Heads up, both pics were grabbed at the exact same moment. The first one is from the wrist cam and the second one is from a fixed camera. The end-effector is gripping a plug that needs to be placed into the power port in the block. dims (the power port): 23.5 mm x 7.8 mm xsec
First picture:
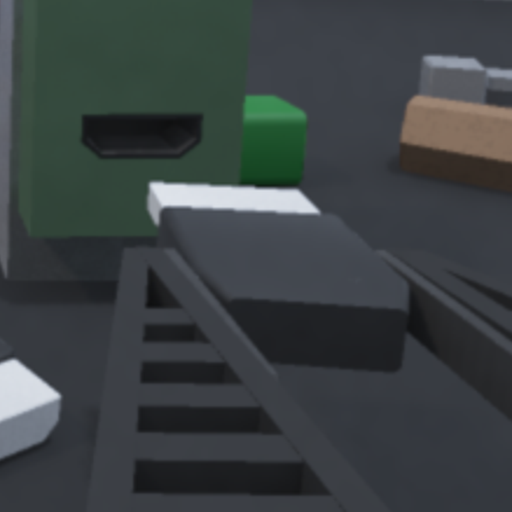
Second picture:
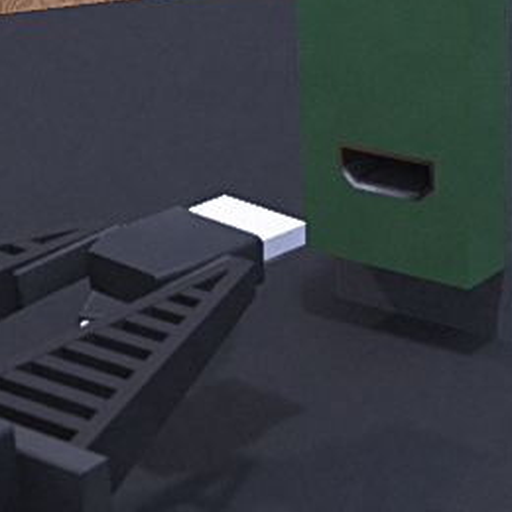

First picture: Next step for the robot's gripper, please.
Tilt the plug's back end 7.3° right, pivoting on its tip. Move the plug 1 mm right and 1 mm toward the bottom of the picture. Then push it straight in.
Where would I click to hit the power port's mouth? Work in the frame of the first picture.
[141, 136]
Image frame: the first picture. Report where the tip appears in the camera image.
[220, 207]
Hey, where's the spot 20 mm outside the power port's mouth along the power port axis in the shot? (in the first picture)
[175, 169]
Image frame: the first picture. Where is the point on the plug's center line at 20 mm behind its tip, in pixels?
[261, 263]
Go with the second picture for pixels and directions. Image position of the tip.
[265, 225]
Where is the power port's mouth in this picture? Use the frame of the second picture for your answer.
[385, 172]
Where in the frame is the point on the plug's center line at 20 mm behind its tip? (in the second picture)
[194, 254]
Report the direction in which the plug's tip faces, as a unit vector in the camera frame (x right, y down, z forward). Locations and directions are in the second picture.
[0.67, -0.31, 0.67]
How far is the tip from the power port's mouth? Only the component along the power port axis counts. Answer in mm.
42 mm
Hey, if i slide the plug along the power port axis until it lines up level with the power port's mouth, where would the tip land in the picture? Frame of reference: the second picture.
[383, 166]
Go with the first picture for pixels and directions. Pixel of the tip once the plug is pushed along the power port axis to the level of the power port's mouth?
[138, 130]
